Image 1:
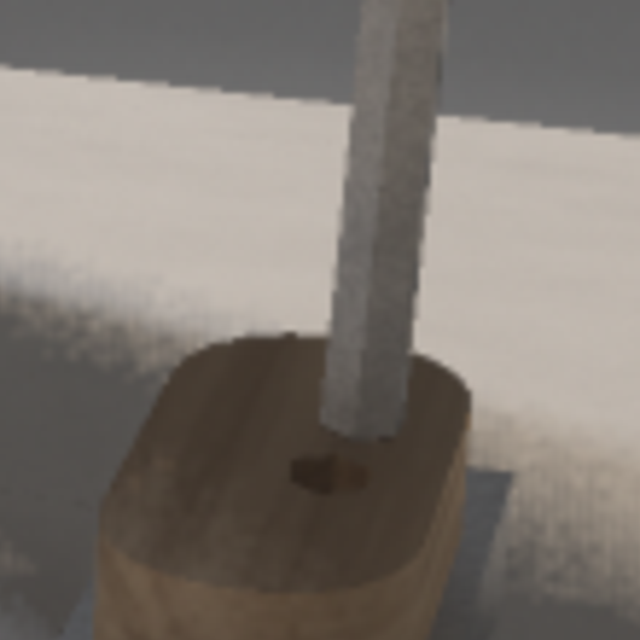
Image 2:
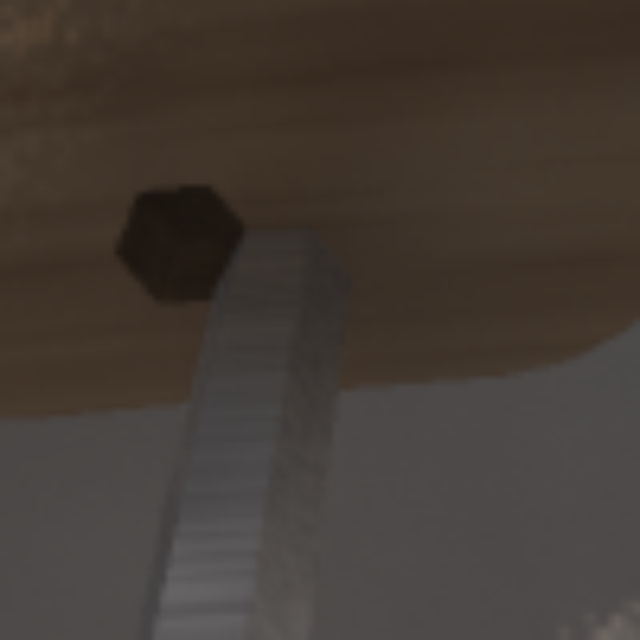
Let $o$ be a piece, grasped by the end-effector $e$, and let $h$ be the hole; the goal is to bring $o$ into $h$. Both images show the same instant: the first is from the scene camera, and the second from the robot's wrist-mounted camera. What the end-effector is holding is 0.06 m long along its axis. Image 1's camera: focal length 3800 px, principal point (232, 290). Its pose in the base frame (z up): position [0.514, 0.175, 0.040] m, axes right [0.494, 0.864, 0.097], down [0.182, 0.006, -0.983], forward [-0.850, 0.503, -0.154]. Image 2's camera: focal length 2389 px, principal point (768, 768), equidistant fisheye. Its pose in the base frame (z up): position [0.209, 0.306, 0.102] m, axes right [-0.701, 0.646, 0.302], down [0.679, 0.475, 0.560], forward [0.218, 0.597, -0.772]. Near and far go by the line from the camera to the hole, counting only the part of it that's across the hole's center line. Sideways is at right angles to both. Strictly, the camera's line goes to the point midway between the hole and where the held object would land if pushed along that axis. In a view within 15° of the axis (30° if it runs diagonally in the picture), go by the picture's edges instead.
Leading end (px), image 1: (361, 427)
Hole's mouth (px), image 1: (327, 474)
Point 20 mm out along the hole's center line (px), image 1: (342, 261)
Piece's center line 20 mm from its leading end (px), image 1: (383, 215)
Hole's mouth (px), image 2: (183, 245)
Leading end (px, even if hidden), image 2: (284, 280)
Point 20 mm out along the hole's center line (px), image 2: (123, 409)
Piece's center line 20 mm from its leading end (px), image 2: (251, 460)
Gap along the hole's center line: 2.2 mm
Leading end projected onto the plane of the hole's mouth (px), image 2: (289, 264)
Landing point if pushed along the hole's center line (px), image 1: (359, 449)
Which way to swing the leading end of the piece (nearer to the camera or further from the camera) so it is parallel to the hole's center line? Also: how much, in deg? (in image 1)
Further, 1°
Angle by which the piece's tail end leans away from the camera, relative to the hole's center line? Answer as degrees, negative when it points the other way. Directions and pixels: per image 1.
1
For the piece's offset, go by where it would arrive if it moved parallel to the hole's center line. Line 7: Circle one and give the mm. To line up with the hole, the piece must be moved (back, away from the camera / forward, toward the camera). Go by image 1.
Forward, toward the camera, 5.6 mm
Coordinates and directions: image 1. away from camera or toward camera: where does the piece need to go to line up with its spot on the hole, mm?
toward camera, 5.6 mm
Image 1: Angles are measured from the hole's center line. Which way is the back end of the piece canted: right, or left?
It's canted right.
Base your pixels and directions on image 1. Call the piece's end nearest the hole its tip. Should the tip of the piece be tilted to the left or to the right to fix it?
The tip should be tilted to the right.
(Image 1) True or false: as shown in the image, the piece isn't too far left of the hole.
True
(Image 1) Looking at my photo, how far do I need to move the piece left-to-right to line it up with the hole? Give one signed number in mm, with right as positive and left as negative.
-2.6 mm
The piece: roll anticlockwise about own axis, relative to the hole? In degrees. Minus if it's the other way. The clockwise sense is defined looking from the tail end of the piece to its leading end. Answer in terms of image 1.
-2
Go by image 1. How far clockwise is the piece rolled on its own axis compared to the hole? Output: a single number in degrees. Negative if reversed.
2
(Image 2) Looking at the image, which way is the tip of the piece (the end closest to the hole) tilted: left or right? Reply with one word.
left
